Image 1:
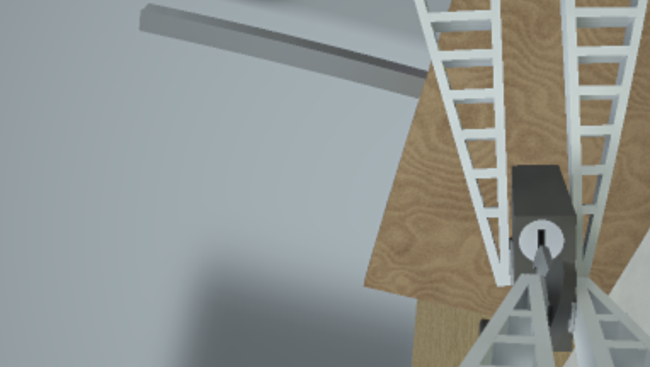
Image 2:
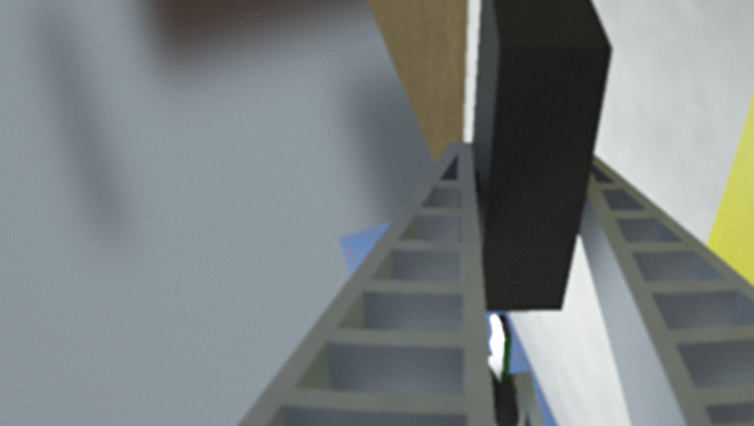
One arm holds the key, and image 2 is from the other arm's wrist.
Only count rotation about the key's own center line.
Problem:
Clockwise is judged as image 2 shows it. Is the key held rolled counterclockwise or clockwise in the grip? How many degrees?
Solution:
14 degrees counterclockwise
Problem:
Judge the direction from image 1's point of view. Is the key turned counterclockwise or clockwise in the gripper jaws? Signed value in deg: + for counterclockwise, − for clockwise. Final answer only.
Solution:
-14
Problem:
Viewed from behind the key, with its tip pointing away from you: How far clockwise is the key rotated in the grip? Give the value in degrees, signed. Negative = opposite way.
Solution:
14
